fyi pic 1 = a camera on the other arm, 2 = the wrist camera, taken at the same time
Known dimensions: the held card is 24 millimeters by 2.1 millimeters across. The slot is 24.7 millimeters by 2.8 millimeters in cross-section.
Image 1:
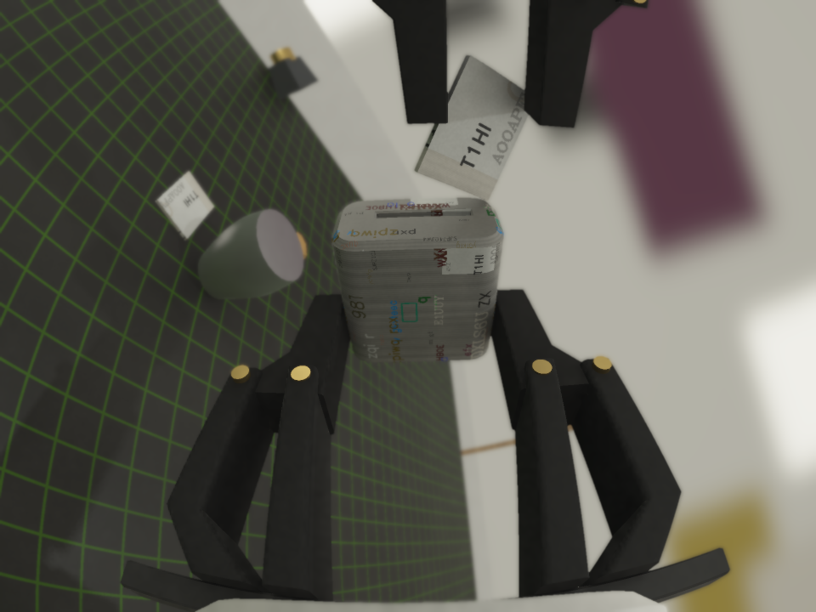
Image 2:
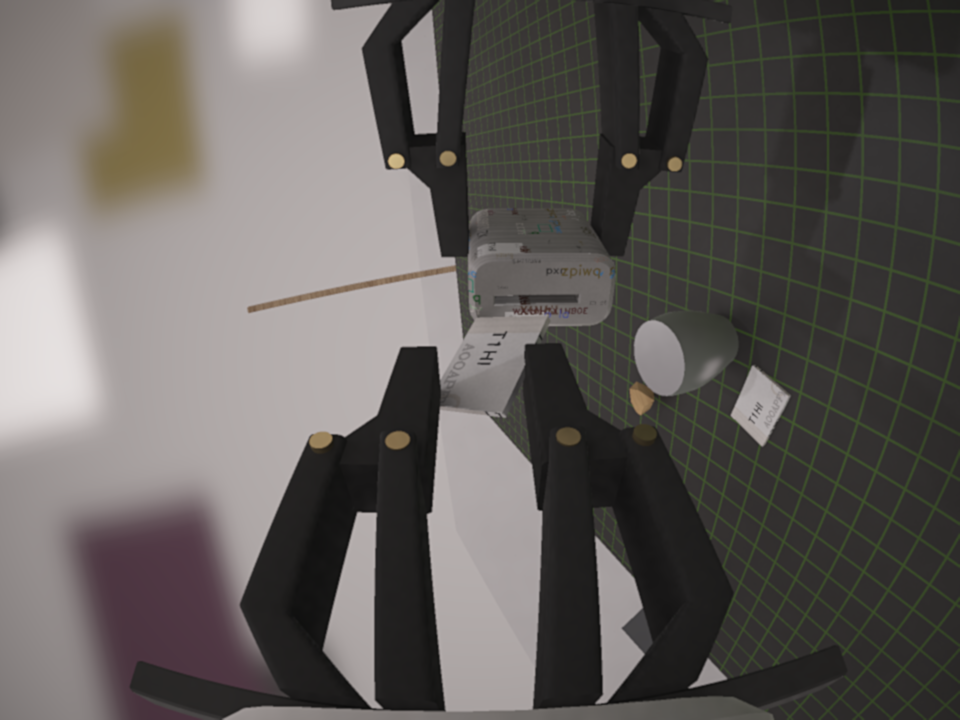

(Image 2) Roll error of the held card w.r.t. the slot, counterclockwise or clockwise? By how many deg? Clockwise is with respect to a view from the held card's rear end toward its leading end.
counterclockwise, 24°

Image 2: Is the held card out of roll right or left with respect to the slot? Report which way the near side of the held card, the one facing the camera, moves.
left

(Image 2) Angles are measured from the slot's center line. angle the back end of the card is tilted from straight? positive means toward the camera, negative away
-14°

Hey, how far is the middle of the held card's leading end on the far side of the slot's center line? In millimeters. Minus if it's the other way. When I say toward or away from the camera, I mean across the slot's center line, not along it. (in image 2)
1.0

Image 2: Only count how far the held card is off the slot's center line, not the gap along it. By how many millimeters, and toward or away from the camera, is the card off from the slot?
1.0 mm away from the camera.

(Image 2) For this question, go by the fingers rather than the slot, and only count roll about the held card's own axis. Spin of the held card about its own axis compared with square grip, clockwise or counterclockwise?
counterclockwise

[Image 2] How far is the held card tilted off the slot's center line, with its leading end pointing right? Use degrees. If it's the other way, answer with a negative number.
28

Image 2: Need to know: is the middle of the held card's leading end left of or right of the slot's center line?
left

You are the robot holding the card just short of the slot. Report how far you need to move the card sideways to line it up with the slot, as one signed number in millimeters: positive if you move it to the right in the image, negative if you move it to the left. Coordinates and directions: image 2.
+8.1 mm
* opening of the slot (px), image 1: (423, 212)
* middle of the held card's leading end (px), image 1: (453, 186)
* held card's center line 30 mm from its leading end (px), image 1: (500, 83)
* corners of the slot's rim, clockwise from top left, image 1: (376, 212), (470, 209), (471, 214), (375, 217)
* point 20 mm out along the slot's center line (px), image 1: (421, 140)
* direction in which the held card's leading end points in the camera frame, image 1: [-0.39, 0.84, 0.37]
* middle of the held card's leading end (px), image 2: (512, 318)
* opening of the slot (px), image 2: (537, 299)
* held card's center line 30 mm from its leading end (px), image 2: (467, 404)
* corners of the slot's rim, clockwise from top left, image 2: (495, 296), (579, 295), (578, 303), (495, 304)
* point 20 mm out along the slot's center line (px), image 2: (546, 337)
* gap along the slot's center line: 6.2 mm
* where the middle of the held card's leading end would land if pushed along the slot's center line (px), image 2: (510, 307)
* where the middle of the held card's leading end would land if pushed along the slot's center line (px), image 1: (452, 207)
